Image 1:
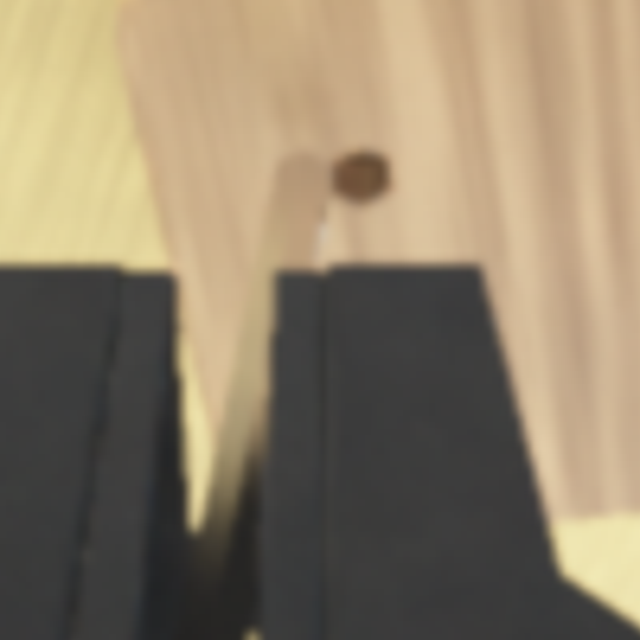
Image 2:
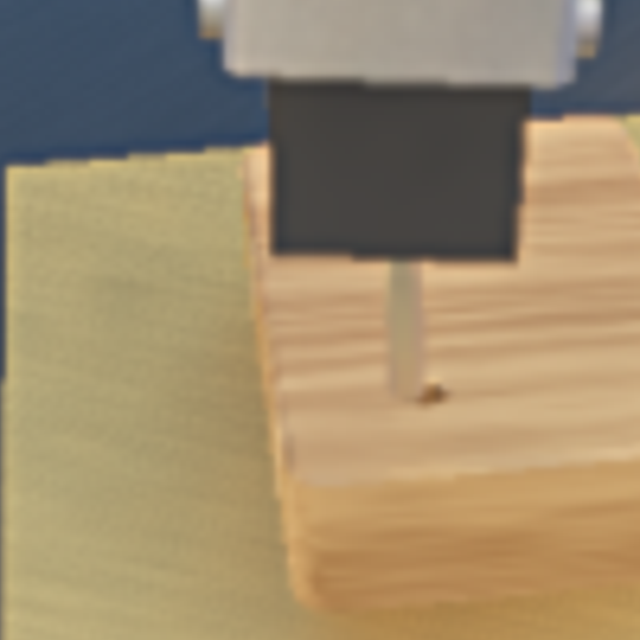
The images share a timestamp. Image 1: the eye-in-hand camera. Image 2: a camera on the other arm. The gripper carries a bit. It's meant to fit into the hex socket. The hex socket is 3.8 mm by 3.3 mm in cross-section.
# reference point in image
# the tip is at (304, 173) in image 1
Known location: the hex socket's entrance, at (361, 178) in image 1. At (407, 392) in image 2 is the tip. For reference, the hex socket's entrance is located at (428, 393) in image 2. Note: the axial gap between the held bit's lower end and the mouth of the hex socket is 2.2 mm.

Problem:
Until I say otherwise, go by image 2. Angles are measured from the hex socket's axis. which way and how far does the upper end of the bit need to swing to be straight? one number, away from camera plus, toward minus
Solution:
+5.0°
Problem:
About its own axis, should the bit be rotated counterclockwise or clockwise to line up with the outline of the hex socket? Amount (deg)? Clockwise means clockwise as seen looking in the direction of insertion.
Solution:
Hard to tell from this view: probably between 2.0° counterclockwise and 32.0° counterclockwise. I'd look again from closer, or from another side.
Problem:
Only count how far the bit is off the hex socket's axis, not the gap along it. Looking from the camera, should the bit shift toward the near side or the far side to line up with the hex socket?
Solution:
Far side
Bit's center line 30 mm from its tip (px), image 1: (226, 572)
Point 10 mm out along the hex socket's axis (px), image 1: (362, 287)
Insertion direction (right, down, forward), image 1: [0.00, -0.52, 0.86]
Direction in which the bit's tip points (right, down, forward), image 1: [0.09, -0.51, 0.86]
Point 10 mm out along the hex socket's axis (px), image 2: (426, 298)
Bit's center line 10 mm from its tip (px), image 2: (404, 301)
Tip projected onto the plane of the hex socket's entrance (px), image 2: (408, 412)
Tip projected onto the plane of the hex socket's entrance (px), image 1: (305, 151)
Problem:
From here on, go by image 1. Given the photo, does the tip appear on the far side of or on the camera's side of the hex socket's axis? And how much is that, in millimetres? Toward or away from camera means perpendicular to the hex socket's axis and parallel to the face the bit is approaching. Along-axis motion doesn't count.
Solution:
Camera's side, 1.7 mm
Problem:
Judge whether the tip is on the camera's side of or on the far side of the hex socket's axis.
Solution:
Camera's side
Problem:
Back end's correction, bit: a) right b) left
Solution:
a
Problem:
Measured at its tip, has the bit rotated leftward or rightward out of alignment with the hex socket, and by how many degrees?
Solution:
Rightward, 5.1°
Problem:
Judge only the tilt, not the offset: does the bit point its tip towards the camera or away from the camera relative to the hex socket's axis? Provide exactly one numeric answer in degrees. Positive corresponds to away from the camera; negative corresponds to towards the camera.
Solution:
0.3
